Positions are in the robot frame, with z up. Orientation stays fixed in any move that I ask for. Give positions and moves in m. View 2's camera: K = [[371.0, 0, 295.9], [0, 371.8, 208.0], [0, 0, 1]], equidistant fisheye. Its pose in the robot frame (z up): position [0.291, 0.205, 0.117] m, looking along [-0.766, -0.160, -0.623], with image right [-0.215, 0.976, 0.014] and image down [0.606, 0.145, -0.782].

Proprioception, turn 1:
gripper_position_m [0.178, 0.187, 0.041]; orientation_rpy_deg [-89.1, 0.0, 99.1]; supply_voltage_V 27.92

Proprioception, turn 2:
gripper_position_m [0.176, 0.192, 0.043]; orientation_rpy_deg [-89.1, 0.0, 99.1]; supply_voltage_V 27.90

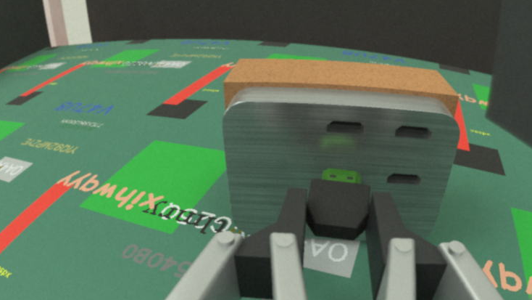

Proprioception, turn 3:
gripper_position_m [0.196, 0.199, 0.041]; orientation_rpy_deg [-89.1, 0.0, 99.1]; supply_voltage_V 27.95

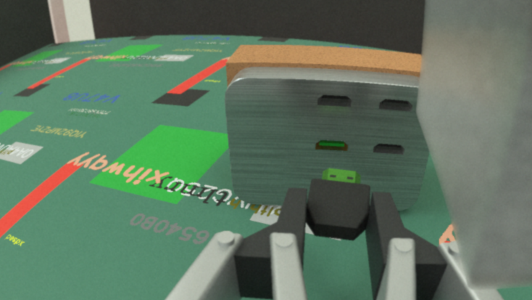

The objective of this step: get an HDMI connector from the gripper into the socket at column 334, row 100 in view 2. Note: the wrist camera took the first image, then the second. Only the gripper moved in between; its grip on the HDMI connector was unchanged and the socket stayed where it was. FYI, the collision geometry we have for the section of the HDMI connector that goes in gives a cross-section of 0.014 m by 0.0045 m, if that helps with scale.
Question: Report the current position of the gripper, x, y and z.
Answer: [0.196, 0.199, 0.041]

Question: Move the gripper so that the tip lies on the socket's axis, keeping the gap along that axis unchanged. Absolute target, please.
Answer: [0.196, 0.196, 0.058]

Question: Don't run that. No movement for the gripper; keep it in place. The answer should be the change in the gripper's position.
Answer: [0.000, 0.000, 0.000]
